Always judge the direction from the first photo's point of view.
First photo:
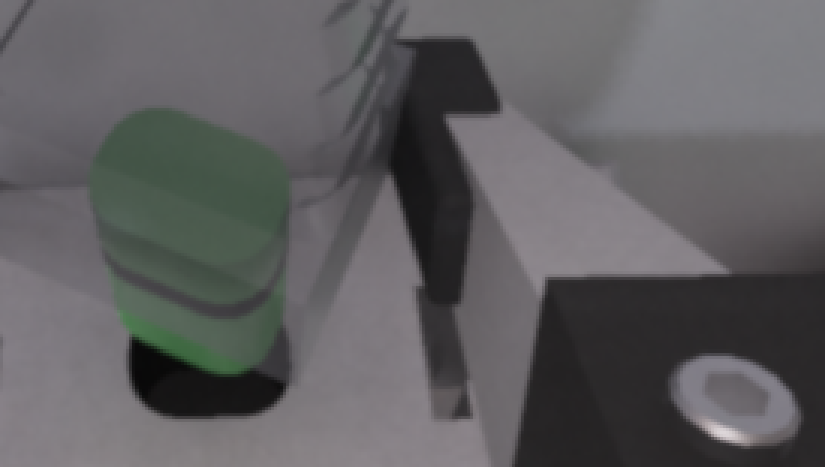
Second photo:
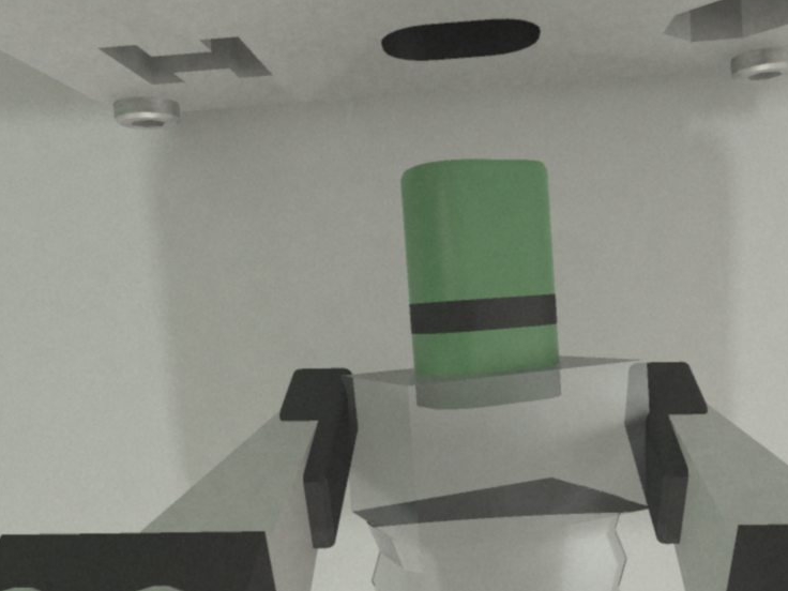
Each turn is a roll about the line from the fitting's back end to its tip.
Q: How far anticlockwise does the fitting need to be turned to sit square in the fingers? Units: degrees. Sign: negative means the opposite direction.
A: 26.3
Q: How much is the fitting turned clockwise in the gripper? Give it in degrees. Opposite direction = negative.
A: 26.3
